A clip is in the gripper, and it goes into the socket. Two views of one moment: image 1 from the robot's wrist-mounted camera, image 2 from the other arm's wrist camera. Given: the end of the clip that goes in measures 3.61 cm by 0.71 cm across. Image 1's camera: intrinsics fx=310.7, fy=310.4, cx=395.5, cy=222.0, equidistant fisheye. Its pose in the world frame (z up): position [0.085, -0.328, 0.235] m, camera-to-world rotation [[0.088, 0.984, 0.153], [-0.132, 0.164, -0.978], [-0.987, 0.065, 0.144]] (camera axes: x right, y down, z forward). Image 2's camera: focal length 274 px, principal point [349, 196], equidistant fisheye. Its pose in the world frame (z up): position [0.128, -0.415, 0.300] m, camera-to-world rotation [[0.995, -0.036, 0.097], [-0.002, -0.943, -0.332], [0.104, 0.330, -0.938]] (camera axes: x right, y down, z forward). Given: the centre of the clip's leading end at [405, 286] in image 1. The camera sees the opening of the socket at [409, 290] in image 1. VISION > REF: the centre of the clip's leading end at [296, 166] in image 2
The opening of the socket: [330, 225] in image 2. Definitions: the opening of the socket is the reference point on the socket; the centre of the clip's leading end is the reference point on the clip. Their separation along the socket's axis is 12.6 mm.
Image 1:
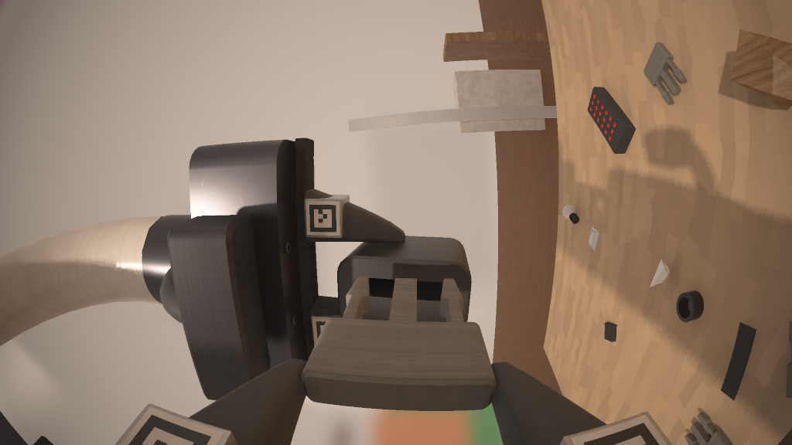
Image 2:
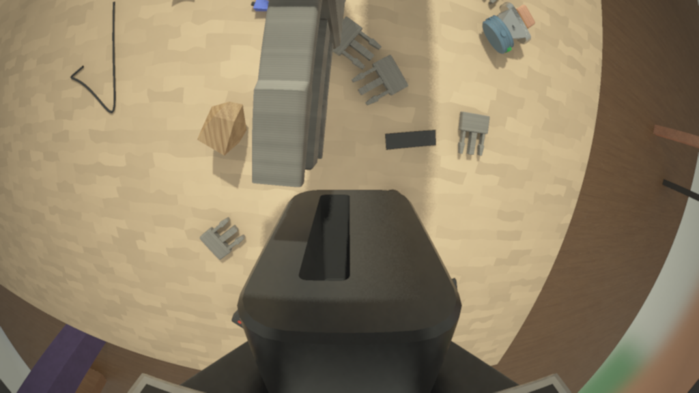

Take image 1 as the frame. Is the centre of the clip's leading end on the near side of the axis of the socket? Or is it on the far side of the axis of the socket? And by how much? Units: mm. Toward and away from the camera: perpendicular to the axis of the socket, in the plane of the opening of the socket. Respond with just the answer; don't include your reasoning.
6.0 mm to the near side
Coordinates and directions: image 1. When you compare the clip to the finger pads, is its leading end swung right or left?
Right
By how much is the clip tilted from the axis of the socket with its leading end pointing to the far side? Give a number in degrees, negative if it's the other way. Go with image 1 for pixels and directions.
-4
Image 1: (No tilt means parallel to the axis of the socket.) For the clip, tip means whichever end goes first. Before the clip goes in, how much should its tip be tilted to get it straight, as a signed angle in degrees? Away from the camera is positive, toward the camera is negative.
+4°
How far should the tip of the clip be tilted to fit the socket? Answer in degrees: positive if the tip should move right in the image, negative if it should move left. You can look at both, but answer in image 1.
+6°
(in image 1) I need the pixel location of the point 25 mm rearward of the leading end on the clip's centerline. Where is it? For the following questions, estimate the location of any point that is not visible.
[402, 328]
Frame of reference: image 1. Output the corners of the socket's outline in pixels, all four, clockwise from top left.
[363, 277], [458, 283], [456, 301], [363, 295]
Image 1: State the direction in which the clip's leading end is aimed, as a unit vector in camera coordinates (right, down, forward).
[0.06, -0.26, 0.96]
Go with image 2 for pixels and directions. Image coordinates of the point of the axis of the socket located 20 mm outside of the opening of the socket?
[328, 126]
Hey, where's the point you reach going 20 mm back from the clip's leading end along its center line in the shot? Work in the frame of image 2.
[305, 62]
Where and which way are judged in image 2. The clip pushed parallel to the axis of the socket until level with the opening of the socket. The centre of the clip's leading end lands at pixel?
[300, 225]
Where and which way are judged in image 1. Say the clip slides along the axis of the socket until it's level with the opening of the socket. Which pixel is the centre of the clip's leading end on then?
[409, 274]
